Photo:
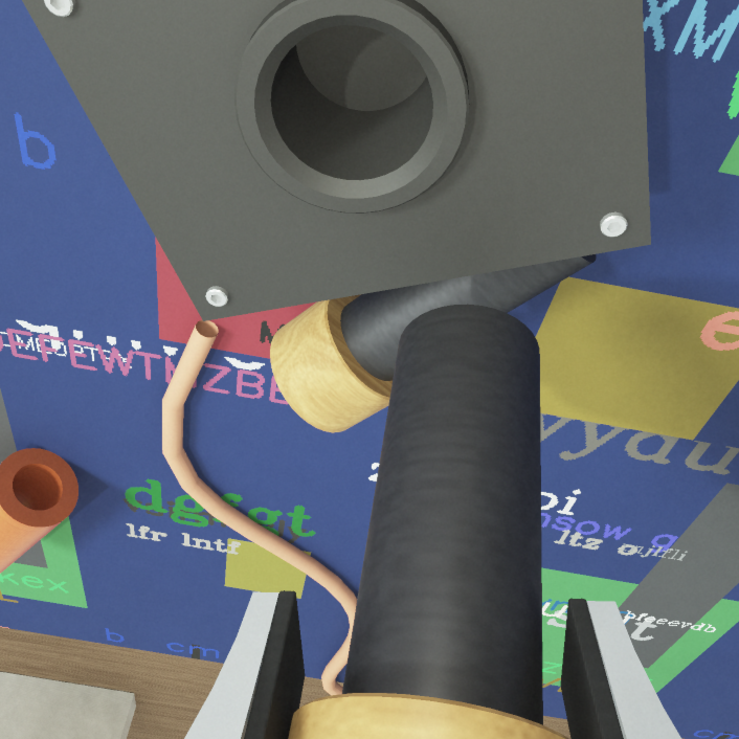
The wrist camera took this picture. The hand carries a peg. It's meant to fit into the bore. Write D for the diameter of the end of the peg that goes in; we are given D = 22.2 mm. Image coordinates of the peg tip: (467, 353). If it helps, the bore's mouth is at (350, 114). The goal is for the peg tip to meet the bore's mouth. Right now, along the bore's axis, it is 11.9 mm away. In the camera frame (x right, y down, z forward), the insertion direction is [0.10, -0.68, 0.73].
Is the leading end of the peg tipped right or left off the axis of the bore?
right
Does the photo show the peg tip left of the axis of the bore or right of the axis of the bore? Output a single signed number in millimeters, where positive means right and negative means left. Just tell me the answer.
20
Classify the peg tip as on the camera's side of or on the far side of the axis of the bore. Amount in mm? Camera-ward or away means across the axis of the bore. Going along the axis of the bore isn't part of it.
far side, 34 mm
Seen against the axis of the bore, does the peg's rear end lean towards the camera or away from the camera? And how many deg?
away, 5°
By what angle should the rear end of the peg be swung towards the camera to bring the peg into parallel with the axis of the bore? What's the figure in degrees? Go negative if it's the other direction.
5
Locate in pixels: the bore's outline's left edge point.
(268, 111)
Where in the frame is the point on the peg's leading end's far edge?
(461, 396)
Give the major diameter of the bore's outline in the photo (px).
166 px
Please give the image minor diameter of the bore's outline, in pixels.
154 px
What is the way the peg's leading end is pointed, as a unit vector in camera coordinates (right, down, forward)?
[0.16, -0.74, 0.66]
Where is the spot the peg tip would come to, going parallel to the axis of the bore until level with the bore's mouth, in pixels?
(466, 305)
